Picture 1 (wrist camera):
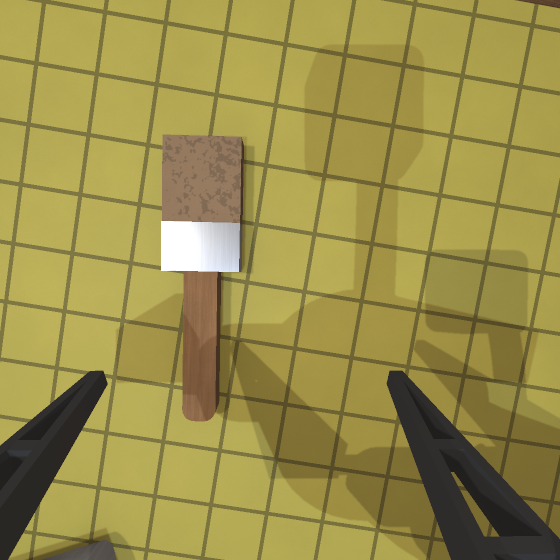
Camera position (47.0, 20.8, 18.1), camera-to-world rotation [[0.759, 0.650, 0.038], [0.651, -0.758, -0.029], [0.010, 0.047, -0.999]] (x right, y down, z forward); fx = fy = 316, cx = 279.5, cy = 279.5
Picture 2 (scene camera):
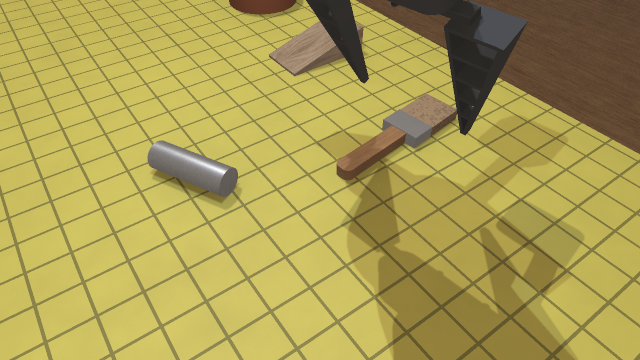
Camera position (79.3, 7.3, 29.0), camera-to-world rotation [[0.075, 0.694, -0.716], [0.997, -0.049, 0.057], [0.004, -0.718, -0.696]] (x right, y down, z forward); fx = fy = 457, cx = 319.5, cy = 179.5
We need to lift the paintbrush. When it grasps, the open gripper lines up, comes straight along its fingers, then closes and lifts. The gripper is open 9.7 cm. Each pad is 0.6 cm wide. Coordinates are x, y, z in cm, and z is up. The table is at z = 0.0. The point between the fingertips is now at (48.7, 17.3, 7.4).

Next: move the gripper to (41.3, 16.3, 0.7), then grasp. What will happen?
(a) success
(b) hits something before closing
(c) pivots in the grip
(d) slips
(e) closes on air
b

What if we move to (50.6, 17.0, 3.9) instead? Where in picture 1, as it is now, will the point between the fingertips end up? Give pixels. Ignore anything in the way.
(282, 379)

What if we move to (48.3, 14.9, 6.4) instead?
(201, 408)

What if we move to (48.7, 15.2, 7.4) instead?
(208, 422)

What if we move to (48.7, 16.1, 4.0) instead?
(238, 369)

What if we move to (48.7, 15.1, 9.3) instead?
(193, 455)

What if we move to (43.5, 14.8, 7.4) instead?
(82, 333)

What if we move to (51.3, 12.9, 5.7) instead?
(230, 483)

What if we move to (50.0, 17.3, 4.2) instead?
(275, 369)
